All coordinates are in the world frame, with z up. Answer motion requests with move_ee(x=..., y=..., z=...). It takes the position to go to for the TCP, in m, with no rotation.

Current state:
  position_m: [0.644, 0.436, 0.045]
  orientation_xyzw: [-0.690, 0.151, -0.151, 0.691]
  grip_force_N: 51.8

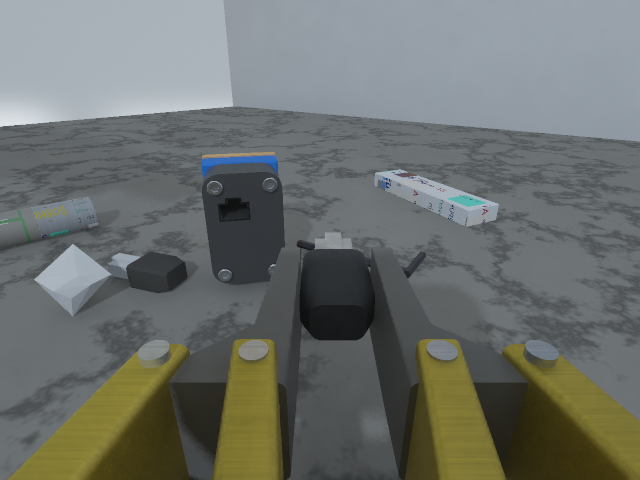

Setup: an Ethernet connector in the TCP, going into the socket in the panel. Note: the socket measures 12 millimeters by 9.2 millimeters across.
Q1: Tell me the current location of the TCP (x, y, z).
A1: [0.644, 0.436, 0.045]
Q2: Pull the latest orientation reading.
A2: [-0.690, 0.151, -0.151, 0.691]
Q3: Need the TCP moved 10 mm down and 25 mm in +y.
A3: move_ee(x=0.644, y=0.461, z=0.035)
